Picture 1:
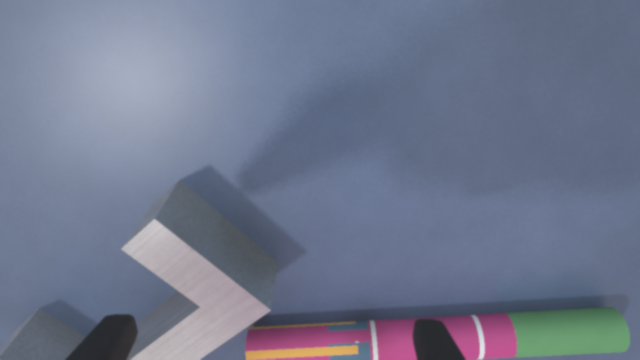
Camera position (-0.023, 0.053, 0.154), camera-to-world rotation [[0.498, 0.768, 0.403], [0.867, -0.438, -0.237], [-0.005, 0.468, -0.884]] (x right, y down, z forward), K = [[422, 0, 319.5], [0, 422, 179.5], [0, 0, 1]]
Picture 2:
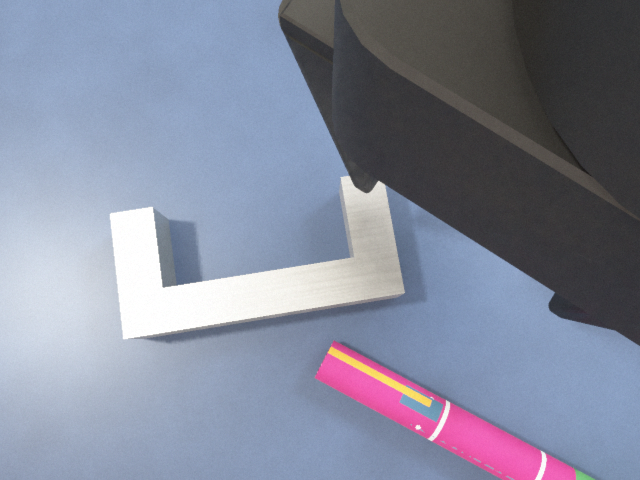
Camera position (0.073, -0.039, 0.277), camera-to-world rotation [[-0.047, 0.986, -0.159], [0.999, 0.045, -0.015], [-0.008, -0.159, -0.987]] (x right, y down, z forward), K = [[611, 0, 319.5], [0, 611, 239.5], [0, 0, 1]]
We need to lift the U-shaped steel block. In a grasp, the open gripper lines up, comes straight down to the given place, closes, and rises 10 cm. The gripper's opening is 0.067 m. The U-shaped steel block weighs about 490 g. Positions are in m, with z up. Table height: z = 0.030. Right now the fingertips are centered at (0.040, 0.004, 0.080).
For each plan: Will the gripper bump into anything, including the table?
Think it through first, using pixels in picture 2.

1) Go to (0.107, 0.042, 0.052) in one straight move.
Path of the gripper's tip: (462, 240) to (550, 447)
Height above the table: 0.050 m to 0.022 m
Nothing is in the way.
Answer: No
